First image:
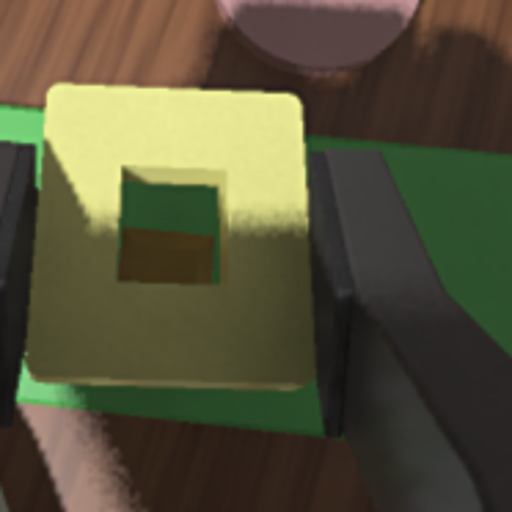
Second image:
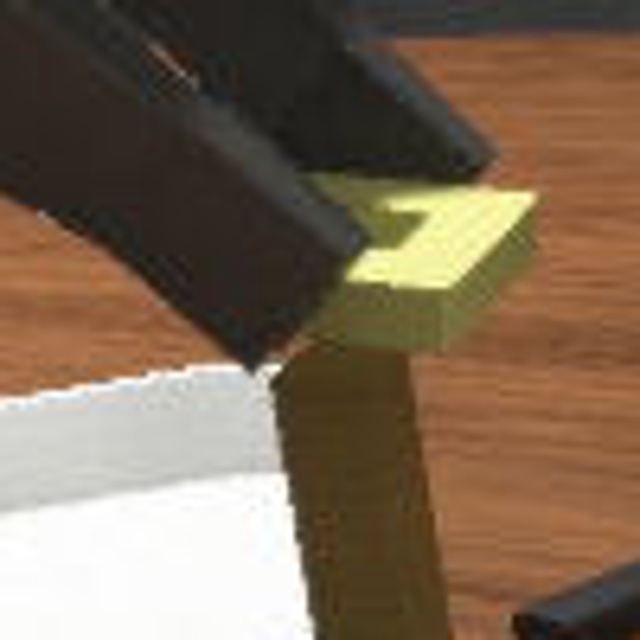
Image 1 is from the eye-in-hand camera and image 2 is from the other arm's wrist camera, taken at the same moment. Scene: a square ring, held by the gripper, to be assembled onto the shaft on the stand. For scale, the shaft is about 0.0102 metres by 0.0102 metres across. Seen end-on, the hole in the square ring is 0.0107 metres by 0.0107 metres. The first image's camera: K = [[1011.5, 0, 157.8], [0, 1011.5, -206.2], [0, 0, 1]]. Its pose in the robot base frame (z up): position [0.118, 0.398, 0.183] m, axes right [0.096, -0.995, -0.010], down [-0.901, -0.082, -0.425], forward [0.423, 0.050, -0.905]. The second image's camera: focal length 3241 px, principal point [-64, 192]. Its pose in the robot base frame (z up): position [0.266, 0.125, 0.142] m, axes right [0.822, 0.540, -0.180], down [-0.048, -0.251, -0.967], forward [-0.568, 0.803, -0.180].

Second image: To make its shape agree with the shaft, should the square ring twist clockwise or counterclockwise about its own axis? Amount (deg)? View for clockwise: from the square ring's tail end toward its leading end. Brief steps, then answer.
Across its leading end, its midline runs from [238, 275] to [497, 305]
Matched to the shaft, that would run from [242, 272] to [493, 308]
So it's rolled about 4° counterclockwise
Answer: Clockwise, 4°
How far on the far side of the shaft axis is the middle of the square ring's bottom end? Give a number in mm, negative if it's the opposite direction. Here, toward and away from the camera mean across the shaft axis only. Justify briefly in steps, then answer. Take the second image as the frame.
Leading end at [364, 290], shaft at [335, 347]
Gap along the axis ≈ 5.7 mm
Pushed straight on, it lands at [374, 346]
Its miss has a component of 5.2 px to the near side
Scale that way ≈ 2.53 px/mm
Offset = 5.2 / 2.53 = 2.1 mm
Answer: -2.1
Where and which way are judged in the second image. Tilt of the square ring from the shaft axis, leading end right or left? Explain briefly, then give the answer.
Leading end at [364, 290]
10 mm back along its center line: [361, 193]
If it were straight, that would be at [348, 190]
The difference has a component of 12.3 px right
At about 10.45 px/mm, that's 12.3 / 10.45 = 1.2 mm
Its tail end leans asin(1.2 / 10) = 7° that way, so its leading end points left
Answer: Left
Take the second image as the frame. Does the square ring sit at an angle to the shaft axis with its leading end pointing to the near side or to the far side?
Far side
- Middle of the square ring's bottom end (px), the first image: [168, 237]
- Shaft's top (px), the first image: [164, 282]
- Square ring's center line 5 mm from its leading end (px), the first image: [172, 227]
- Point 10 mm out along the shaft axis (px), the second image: [318, 249]
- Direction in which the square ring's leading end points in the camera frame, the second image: [0.07, 0.94, 0.33]
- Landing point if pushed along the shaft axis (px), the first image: [168, 239]
